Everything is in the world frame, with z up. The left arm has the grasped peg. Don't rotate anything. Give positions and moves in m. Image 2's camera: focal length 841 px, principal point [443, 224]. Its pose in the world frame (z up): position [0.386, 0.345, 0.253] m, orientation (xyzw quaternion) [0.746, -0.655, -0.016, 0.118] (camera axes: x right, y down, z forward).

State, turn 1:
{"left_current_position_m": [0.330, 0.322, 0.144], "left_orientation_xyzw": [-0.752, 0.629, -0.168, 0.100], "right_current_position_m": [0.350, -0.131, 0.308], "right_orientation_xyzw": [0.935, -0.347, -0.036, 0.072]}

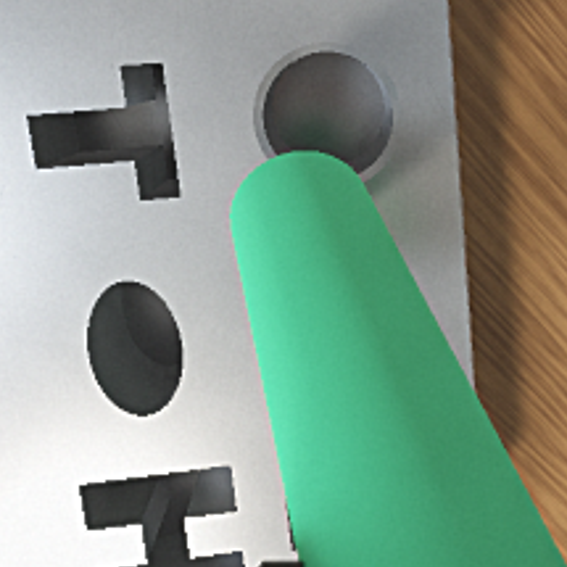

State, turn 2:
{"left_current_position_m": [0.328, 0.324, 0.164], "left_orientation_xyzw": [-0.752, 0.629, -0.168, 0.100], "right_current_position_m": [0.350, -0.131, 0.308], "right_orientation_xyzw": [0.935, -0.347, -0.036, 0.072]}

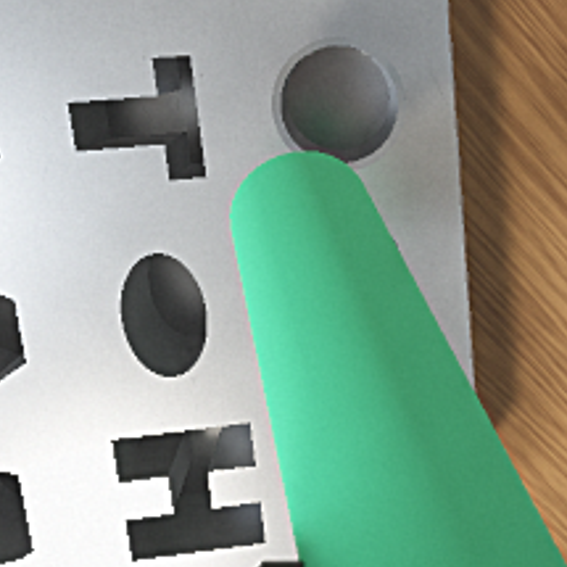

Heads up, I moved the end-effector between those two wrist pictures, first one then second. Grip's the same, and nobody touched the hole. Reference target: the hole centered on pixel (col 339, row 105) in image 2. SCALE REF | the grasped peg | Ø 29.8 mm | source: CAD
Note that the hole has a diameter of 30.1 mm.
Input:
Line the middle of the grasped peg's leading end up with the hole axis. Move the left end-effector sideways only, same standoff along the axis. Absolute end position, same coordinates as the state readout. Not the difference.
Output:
[0.350, 0.318, 0.164]

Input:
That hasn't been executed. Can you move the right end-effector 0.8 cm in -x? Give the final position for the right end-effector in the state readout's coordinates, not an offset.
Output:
[0.342, -0.131, 0.308]
